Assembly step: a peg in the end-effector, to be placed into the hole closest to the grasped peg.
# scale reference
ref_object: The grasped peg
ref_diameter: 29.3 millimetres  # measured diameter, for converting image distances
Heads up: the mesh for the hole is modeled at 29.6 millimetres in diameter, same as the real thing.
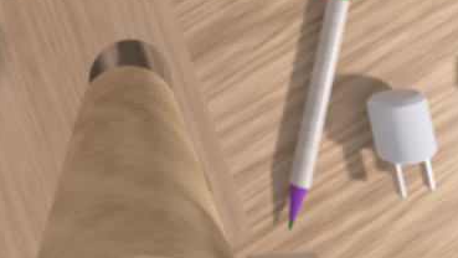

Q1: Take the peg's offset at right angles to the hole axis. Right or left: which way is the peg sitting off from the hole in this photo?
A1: left
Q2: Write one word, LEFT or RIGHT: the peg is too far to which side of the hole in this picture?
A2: LEFT
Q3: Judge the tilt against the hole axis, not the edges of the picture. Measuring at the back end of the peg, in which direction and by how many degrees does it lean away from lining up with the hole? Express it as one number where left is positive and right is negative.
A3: +6°
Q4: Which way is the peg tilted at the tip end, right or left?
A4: Right
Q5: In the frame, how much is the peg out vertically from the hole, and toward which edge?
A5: 3.5 mm, toward the bottom edge
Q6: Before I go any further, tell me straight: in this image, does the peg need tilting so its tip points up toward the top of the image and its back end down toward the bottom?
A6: No
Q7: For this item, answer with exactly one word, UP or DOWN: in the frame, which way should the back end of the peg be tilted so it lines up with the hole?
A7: UP
